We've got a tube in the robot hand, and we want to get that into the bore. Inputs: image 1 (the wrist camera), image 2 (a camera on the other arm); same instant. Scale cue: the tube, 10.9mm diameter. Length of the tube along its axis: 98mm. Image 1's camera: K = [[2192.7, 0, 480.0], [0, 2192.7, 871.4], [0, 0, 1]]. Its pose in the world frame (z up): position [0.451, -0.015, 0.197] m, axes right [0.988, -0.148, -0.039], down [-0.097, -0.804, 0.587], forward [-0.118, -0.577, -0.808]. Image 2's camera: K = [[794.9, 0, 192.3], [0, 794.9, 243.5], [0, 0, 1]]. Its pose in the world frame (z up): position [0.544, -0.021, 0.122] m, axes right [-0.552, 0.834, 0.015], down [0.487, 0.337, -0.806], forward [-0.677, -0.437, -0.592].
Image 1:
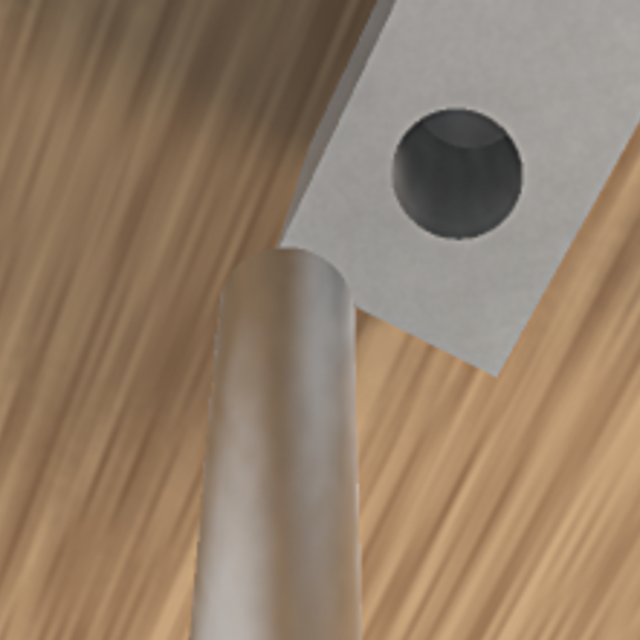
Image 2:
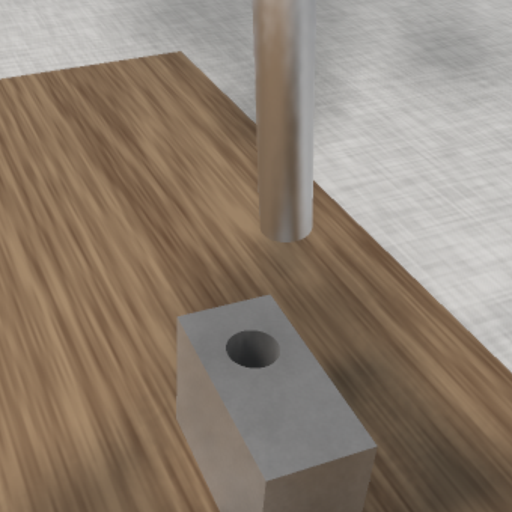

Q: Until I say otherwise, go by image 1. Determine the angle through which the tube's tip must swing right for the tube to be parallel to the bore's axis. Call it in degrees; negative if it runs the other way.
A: +6
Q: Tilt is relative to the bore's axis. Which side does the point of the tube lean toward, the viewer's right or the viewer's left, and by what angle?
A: The viewer's left, 6°
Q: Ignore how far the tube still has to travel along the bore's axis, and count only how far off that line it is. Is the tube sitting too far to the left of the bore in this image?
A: Yes
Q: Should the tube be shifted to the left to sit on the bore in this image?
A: No
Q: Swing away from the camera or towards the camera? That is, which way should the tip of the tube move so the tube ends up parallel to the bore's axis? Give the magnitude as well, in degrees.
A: 1 degree away
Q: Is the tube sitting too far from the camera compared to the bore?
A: Yes
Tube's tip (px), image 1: (286, 311)
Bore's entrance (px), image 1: (457, 175)
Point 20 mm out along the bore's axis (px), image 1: (445, 256)
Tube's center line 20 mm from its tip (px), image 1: (283, 425)
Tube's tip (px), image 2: (285, 226)
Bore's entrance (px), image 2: (253, 348)
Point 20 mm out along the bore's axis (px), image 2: (259, 276)
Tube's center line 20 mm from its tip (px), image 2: (285, 144)
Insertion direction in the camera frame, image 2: [-0.02, 0.81, 0.59]
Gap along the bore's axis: 0.024 m
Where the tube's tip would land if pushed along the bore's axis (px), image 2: (276, 313)
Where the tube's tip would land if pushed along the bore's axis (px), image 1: (316, 208)
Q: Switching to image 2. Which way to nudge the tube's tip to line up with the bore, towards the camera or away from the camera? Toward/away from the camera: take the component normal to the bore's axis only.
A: Towards
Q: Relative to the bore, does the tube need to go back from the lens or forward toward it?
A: Forward toward the lens, 12 mm.
